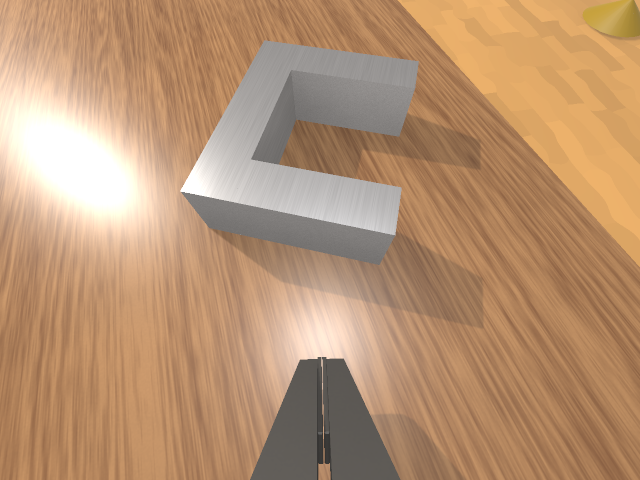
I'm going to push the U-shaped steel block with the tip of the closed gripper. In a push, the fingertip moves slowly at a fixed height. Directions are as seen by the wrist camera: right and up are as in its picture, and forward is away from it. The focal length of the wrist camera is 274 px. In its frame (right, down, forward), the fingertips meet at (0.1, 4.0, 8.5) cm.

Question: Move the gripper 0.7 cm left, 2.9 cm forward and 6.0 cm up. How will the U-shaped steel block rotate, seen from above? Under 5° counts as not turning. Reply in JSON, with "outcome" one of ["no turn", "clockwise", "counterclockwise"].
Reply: {"outcome": "no turn"}

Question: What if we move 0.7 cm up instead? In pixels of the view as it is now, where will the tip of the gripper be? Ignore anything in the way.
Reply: (322, 347)

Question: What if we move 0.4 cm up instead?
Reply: (322, 356)

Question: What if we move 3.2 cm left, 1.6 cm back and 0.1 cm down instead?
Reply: (197, 402)
